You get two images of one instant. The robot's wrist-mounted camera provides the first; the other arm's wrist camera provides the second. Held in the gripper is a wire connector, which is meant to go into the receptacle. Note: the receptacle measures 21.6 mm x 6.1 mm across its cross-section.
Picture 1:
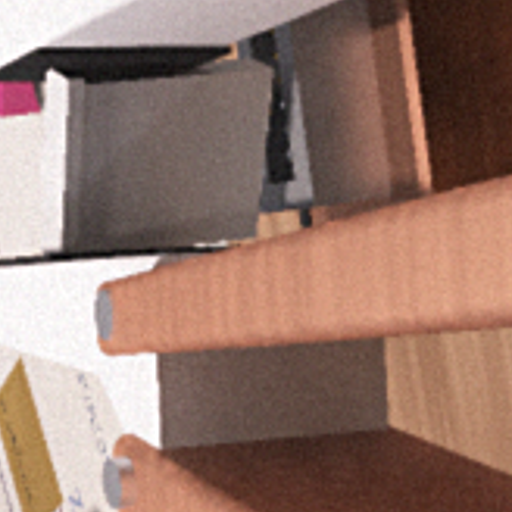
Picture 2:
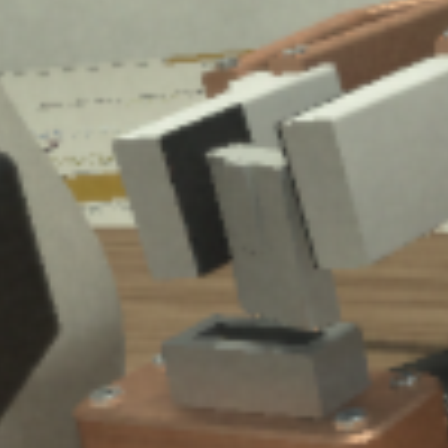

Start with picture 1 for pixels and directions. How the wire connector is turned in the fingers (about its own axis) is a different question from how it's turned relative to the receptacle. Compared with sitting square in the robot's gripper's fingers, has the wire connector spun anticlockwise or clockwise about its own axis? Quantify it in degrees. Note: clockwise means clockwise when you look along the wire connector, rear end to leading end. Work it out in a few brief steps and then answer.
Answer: Across its leading end, its midline runs from (246, 230) to (263, 62)
Square in the fingers, that would run from (264, 235) to (245, 61)
So it's rolled about 23° clockwise
Answer: clockwise, 23°
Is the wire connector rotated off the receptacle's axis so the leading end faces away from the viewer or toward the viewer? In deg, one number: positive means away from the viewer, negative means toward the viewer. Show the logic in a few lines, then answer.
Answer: If it were straight, the wire connector would be seen about 61° from end-on
It's seen about 60° from end-on
Its rear end leans 61 - 60 = 1° toward the viewer, so its leading end points away from the viewer
Answer: +1
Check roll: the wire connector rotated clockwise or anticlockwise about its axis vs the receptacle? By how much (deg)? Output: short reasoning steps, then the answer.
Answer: Across its leading end, its midline runs from (246, 230) to (263, 62)
Matched to the receptacle, that would run from (264, 235) to (245, 61)
So it's rolled about 23° clockwise
Answer: clockwise, 23°
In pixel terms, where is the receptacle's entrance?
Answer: (269, 94)
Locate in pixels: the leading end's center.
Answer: (254, 148)
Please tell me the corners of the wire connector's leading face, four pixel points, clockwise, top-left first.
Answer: (251, 57), (275, 68), (257, 238), (235, 222)
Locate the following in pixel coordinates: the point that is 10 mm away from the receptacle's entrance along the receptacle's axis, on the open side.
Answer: (195, 104)
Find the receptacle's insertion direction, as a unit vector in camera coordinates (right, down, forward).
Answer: [0.95, -0.16, 0.26]
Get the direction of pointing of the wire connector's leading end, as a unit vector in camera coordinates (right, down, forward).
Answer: [0.95, -0.13, 0.28]
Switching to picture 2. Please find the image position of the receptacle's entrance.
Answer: (260, 334)
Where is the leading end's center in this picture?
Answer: (290, 317)
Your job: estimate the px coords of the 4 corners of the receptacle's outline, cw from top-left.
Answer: (192, 337), (217, 323), (329, 331), (305, 345)
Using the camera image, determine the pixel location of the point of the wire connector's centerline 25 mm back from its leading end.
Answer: (259, 162)
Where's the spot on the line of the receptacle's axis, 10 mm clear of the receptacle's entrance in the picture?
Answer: (248, 274)
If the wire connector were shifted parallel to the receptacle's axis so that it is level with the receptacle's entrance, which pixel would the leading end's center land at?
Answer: (294, 335)
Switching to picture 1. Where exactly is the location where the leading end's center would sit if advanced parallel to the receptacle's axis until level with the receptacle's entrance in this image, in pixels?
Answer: (278, 145)
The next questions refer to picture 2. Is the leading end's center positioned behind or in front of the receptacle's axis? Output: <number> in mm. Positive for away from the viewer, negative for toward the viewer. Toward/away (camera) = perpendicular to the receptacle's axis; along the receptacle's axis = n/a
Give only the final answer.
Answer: -3.9
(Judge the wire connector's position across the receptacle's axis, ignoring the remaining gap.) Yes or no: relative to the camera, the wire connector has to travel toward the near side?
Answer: No
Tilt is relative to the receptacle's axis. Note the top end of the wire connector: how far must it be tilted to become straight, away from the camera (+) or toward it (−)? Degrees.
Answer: -2°
